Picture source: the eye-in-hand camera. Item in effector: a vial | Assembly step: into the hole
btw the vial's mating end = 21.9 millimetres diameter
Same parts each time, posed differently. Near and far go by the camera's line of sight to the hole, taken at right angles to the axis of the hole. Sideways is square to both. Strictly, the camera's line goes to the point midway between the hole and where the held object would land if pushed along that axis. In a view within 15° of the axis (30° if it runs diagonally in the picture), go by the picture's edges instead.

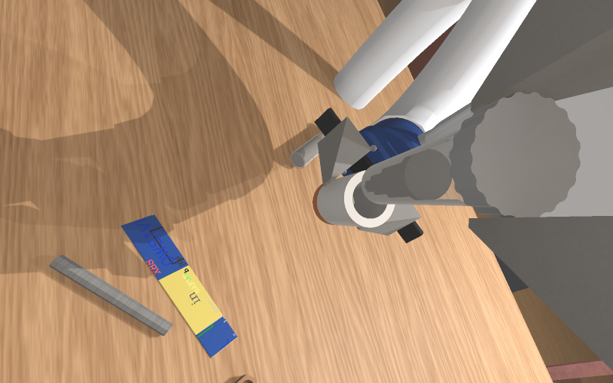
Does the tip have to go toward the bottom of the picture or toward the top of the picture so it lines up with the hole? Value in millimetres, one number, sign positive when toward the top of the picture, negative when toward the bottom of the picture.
-7

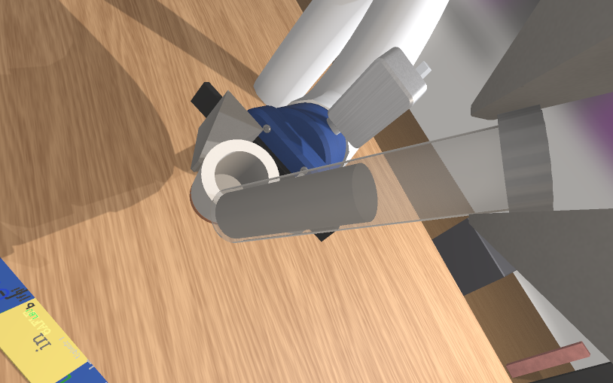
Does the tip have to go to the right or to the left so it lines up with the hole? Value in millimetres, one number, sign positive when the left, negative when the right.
-5

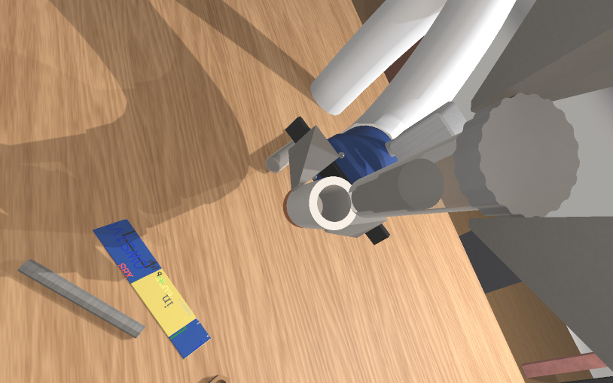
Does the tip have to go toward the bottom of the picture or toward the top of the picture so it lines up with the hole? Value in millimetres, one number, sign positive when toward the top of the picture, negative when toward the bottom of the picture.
-1

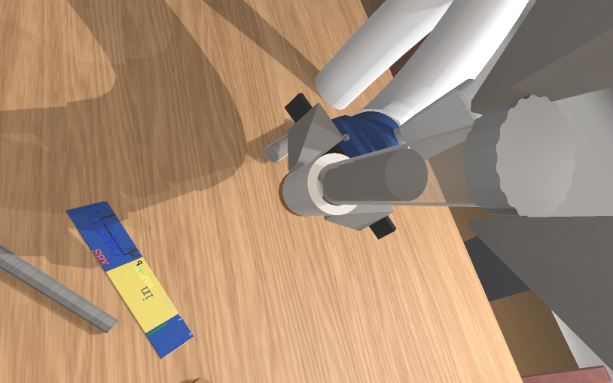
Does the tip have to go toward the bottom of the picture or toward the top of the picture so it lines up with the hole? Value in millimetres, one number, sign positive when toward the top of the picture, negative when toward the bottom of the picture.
0

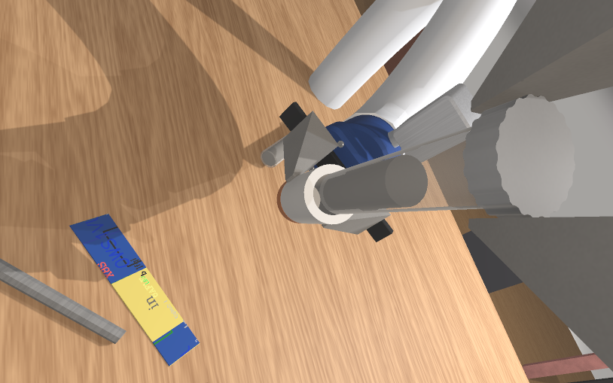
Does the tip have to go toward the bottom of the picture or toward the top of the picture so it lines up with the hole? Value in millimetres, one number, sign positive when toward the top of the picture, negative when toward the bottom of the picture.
0

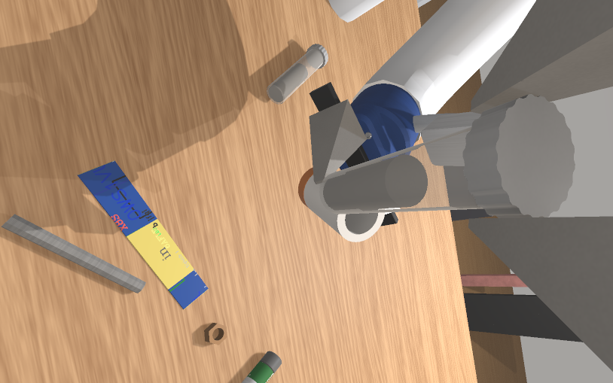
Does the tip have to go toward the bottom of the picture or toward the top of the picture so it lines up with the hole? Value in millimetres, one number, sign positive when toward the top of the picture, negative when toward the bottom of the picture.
-3

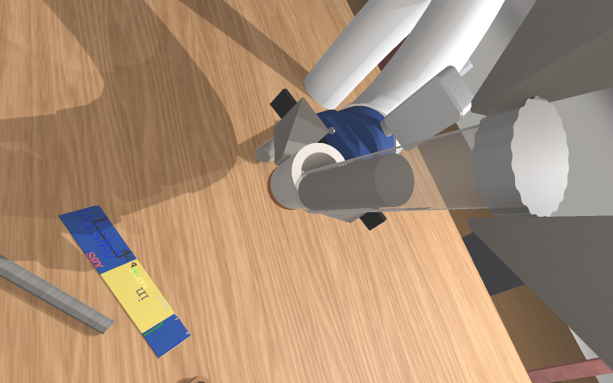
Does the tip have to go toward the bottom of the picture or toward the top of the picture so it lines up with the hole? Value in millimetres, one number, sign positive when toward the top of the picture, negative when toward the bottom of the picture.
8
